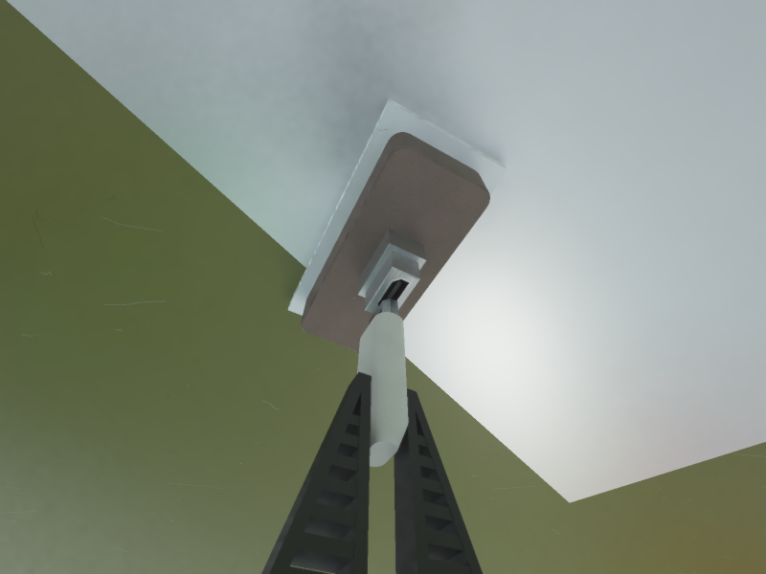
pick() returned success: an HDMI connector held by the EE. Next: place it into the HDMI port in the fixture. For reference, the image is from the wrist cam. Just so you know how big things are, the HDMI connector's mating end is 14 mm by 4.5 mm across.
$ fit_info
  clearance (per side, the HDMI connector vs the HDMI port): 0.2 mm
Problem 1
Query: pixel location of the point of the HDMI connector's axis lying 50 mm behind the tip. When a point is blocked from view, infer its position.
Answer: (379, 451)
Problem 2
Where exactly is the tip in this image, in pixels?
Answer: (381, 313)
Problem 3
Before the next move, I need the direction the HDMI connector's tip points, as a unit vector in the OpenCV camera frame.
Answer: [0.01, -0.60, 0.80]
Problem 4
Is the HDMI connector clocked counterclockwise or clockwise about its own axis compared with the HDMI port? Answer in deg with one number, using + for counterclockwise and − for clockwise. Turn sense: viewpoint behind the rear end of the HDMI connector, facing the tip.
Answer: 0
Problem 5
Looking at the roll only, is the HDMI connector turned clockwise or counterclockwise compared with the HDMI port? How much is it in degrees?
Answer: 0 degrees
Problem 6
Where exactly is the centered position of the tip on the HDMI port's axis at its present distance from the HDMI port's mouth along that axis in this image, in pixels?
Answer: (391, 297)
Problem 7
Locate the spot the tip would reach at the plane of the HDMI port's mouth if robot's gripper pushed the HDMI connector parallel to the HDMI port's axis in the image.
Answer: (381, 311)
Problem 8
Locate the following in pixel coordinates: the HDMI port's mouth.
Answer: (391, 295)
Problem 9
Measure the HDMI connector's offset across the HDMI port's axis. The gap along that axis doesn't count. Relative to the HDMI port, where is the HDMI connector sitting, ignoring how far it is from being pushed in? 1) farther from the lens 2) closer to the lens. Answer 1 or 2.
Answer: 1
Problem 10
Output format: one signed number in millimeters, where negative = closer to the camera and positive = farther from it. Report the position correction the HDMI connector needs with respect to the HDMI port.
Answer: -6.3
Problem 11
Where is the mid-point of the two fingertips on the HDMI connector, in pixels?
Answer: (382, 389)
